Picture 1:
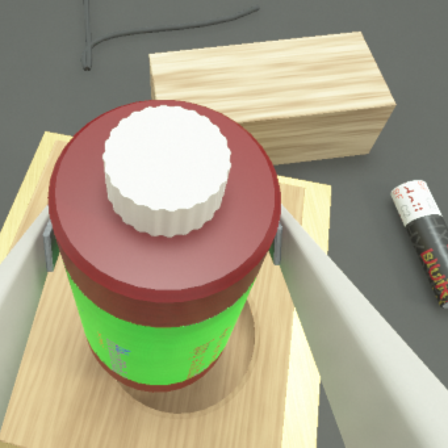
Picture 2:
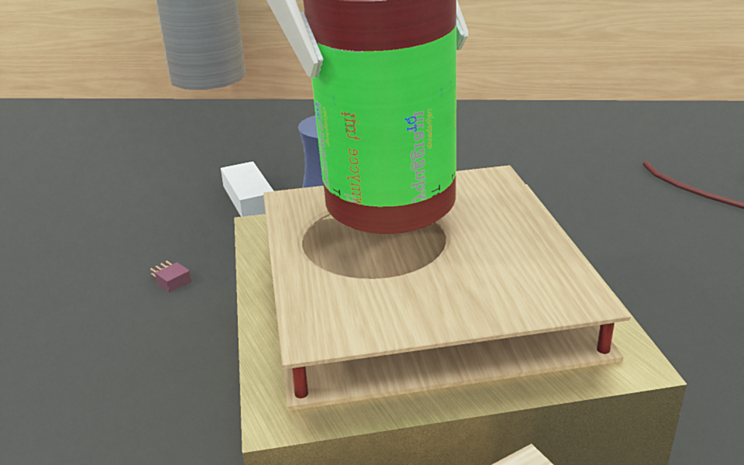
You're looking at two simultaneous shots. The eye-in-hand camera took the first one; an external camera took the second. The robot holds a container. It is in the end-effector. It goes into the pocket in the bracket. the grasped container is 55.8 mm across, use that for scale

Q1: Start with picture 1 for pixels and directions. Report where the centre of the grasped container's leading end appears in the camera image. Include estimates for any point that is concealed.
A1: (157, 313)

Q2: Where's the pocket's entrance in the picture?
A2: (177, 326)

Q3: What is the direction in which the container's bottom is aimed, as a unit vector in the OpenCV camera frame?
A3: [-0.03, 0.60, 0.80]

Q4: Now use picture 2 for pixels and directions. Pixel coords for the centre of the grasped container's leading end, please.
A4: (390, 200)

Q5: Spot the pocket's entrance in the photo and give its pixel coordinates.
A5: (373, 236)

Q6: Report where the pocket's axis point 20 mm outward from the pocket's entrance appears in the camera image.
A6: (372, 195)

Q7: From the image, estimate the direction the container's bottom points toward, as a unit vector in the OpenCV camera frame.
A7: [0.06, 0.84, 0.55]

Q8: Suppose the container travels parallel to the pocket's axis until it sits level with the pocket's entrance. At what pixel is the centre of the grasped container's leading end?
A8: (391, 232)

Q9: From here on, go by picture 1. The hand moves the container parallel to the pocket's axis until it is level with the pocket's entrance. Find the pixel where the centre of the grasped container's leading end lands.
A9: (158, 325)

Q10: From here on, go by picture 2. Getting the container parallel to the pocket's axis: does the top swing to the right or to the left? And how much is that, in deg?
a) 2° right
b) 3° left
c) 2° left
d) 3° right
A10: a

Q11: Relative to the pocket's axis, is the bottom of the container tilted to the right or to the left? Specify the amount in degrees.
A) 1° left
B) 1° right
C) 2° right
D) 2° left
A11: C

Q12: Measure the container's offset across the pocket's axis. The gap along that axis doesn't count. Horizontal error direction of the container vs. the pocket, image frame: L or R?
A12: R

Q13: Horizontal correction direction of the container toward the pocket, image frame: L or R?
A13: L

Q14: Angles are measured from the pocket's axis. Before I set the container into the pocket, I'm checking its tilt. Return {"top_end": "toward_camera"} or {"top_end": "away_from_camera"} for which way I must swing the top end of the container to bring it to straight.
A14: {"top_end": "away_from_camera"}

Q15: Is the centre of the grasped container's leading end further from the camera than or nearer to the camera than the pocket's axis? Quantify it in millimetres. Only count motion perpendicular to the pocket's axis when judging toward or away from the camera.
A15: Further, 2.6 mm

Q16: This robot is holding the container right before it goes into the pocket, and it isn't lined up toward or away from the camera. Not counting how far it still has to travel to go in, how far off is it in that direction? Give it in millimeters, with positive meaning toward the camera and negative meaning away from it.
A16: -2.6 mm

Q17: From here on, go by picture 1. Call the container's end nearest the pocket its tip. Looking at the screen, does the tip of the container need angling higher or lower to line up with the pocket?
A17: Higher

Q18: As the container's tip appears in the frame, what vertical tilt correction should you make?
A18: Tip tilted up
